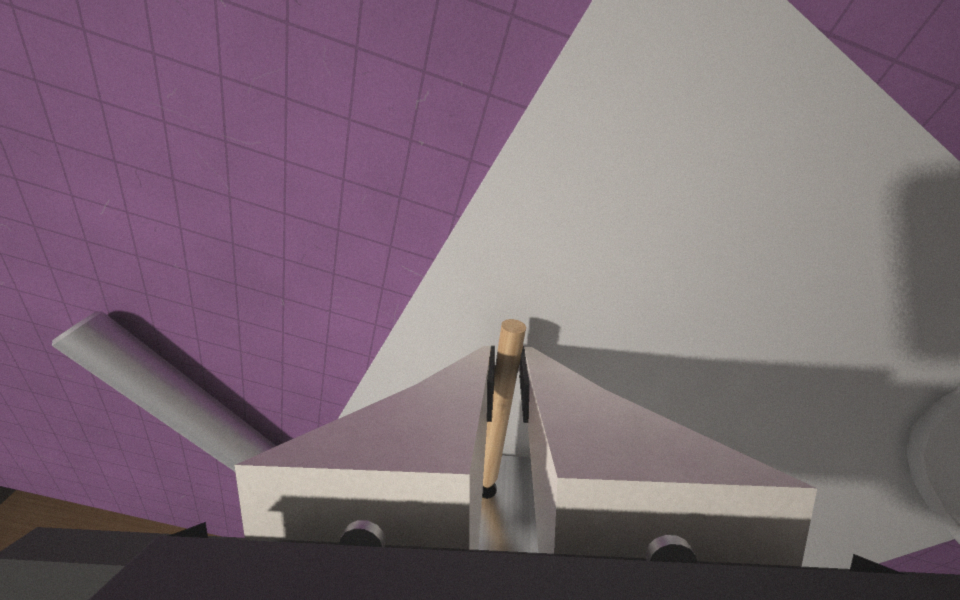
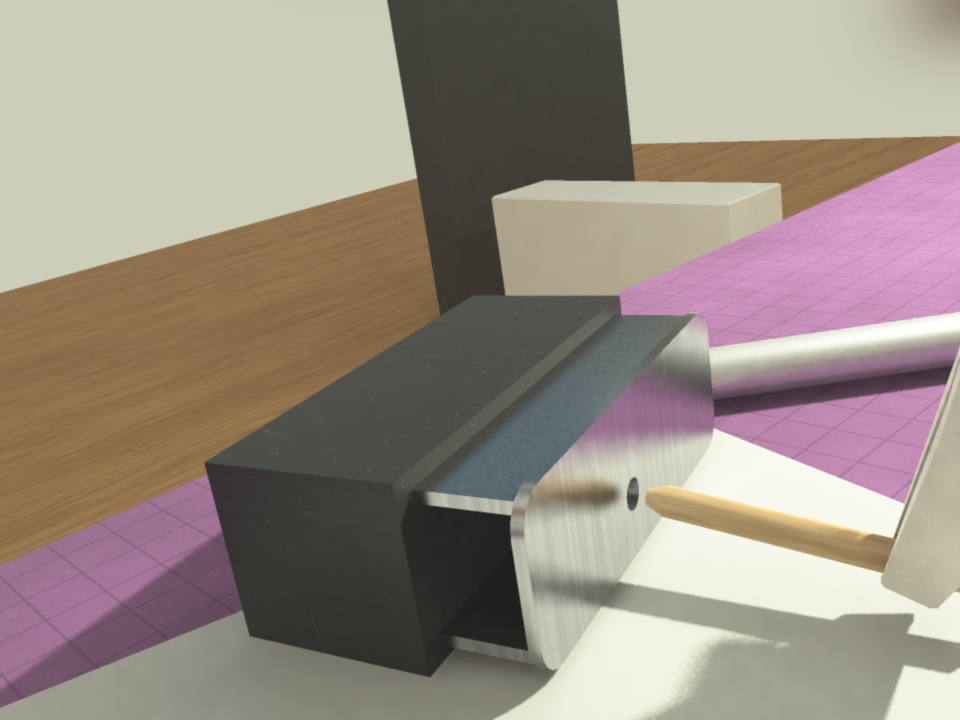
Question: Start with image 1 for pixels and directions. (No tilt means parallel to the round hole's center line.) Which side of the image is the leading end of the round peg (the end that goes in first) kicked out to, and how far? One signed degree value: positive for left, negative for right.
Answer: 7°

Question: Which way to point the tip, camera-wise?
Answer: Away from the camera.

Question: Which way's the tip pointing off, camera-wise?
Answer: Toward the camera.

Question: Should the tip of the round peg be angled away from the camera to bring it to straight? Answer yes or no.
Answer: yes
